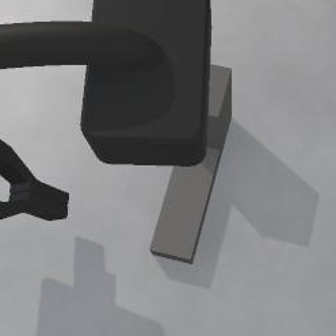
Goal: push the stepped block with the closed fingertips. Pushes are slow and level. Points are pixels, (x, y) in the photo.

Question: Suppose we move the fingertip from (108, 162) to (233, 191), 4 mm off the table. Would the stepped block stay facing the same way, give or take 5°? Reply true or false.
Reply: false

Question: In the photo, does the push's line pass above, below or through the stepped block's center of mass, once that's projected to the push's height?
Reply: Below it

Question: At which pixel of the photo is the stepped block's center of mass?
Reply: (198, 146)

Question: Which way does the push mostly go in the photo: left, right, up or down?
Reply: right
